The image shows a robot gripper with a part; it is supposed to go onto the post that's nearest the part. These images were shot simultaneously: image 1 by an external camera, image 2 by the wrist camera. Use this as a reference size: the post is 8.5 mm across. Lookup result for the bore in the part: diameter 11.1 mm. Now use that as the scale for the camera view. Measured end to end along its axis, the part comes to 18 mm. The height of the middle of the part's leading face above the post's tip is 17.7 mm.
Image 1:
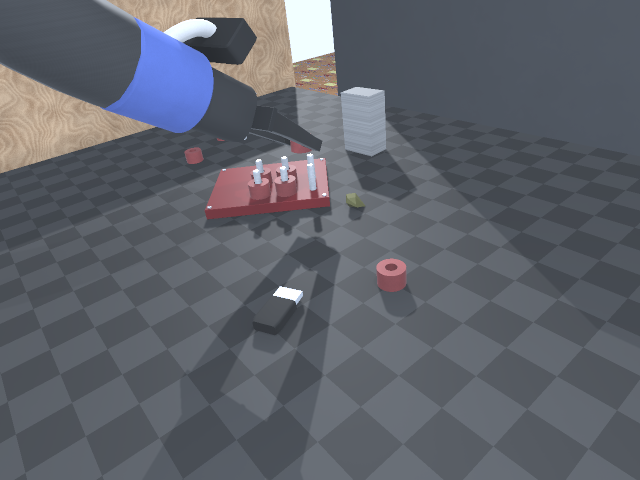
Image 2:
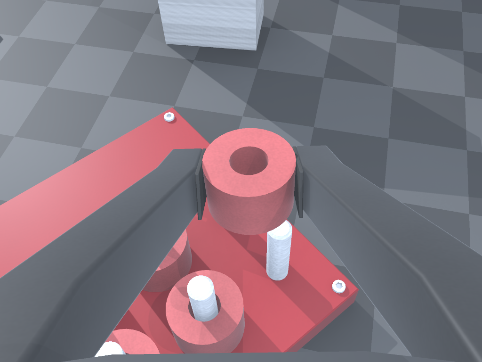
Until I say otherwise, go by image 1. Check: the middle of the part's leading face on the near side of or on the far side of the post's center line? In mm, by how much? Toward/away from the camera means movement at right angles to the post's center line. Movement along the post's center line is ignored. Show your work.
Image 1: lower end at [301, 150], post at [310, 164]
Image 2: lower end at [250, 200], post at [279, 227]
Let g be the gap along the axis, d the offset away from image 1's camera, and s the offset to the right in image 1
s ≈ -7.5 mm
In image 1 it looks 18.7 mm out along the axis: 0.93 g + 0.38 d = 18.7
In image 2 it looks -9.5 mm across the axis (right is positive): -0.73 d + 0.68 s = -9.5
Solving: g = 17.6 mm, d = 6.0 mm
Answer: 6.0 mm to the far side
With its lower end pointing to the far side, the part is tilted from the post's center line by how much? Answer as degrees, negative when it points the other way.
-4
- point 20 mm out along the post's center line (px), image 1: [308, 149]
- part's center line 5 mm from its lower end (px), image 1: [301, 146]
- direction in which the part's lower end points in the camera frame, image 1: [0.06, 0.88, 0.47]
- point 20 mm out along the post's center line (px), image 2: [281, 194]
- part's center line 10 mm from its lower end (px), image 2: [249, 178]
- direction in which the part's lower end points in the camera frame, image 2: [0.04, 0.65, 0.76]
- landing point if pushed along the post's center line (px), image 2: [251, 229]
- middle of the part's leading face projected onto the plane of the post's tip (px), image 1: [303, 163]
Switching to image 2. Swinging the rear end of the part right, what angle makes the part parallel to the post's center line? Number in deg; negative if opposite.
+1
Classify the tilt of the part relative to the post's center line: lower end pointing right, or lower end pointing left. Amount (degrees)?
1 deg right
